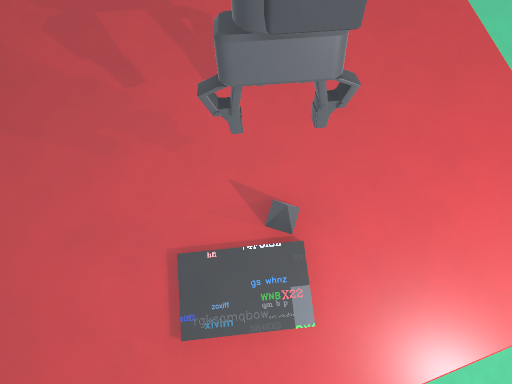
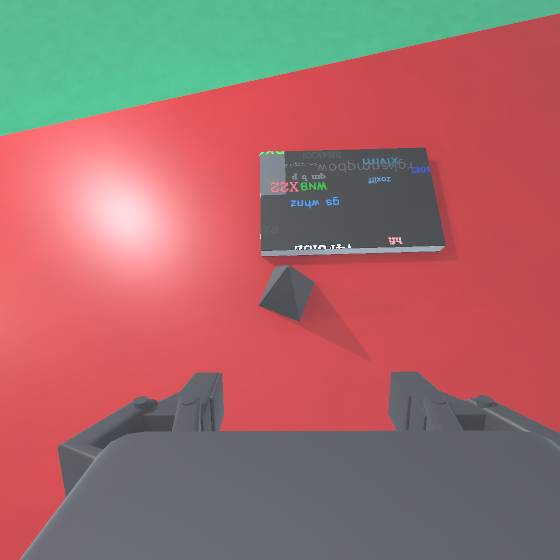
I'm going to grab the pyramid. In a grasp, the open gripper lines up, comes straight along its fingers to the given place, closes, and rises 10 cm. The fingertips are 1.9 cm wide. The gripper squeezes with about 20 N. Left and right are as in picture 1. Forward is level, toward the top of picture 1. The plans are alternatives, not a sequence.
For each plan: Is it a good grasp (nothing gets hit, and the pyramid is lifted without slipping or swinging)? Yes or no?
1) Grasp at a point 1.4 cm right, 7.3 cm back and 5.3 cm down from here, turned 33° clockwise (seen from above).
Yes
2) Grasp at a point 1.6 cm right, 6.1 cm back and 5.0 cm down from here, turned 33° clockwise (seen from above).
No
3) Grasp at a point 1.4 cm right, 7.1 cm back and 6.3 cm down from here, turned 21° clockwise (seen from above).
Yes
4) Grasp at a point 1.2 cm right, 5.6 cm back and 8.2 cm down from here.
Yes
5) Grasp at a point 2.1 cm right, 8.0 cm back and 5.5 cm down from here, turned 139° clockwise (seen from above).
No
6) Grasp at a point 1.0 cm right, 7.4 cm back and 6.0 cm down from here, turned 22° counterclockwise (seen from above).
Yes
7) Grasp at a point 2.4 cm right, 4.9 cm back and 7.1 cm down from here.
No
